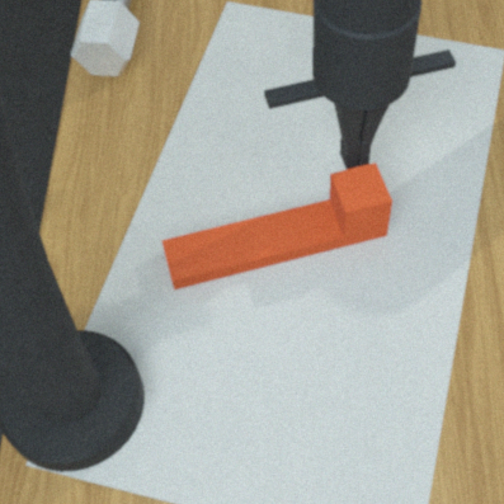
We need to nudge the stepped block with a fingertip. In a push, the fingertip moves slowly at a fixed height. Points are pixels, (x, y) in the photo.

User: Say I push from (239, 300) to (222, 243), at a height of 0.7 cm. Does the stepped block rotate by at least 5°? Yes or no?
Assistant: Yes
